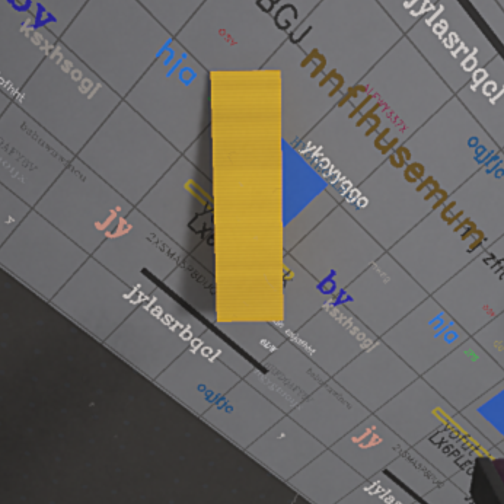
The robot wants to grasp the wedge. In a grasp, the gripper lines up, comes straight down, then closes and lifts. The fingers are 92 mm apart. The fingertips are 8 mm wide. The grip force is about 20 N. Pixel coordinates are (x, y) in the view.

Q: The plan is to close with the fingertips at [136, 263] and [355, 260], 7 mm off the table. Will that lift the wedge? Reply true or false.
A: true
